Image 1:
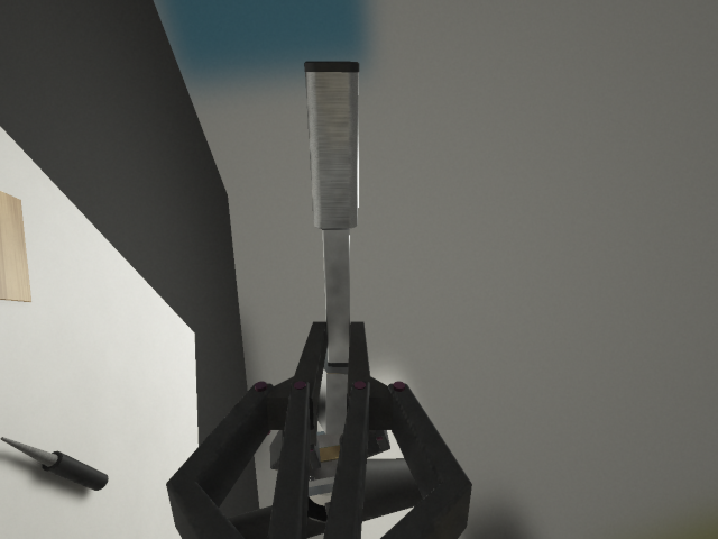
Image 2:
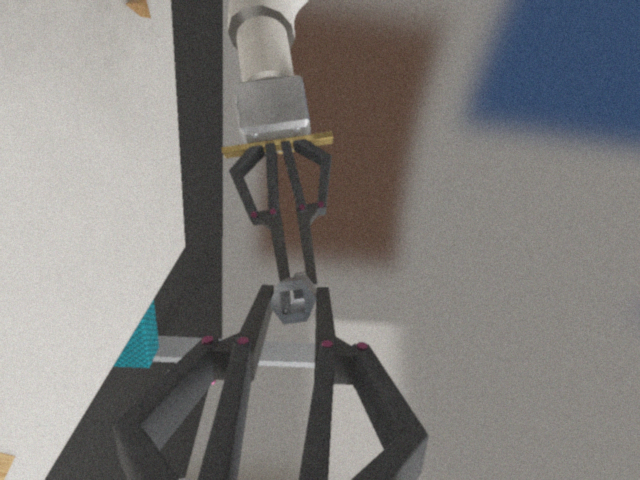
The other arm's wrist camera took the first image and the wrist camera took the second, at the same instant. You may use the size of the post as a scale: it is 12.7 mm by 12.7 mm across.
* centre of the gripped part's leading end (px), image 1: (339, 359)
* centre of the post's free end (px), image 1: (339, 357)
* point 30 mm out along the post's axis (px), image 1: (340, 395)
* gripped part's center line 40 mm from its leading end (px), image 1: (337, 408)
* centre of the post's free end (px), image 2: (299, 292)
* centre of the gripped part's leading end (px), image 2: (299, 292)
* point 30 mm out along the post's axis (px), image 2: (297, 297)
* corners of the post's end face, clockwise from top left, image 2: (291, 286), (305, 284), (307, 299), (292, 300)
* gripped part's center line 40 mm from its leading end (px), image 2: (294, 299)
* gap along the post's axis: 0.9 mm
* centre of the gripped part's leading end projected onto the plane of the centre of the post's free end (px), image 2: (299, 292)
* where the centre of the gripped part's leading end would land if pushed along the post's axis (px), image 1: (339, 357)

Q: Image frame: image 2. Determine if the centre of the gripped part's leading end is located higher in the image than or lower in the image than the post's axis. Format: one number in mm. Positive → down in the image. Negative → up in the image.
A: -0.1

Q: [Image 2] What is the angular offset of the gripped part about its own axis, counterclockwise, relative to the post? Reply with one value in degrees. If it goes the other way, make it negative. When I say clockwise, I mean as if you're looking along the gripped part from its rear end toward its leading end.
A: +1

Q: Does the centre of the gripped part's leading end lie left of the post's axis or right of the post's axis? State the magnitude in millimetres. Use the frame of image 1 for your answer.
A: 0.0 mm
